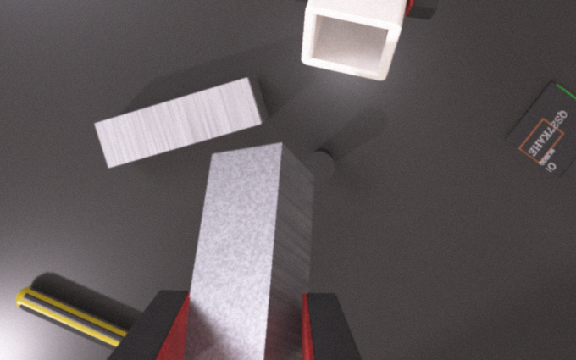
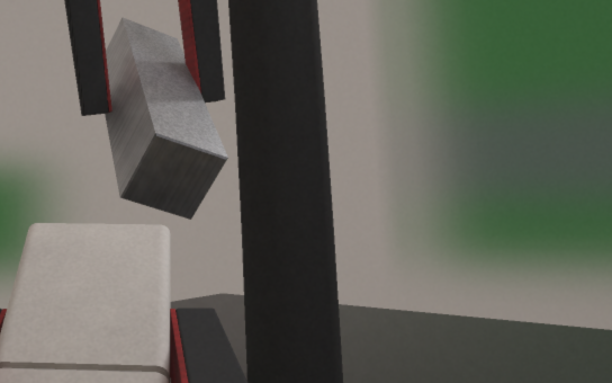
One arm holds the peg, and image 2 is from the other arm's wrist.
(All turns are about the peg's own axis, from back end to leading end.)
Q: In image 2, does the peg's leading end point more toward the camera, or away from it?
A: toward
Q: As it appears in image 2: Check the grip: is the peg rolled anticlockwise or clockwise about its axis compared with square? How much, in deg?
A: 26° clockwise
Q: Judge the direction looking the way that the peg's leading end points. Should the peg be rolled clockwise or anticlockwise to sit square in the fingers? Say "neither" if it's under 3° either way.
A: clockwise
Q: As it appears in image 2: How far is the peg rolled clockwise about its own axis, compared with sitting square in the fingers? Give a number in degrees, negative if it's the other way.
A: 26
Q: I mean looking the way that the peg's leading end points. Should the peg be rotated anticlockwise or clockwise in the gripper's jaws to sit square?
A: clockwise
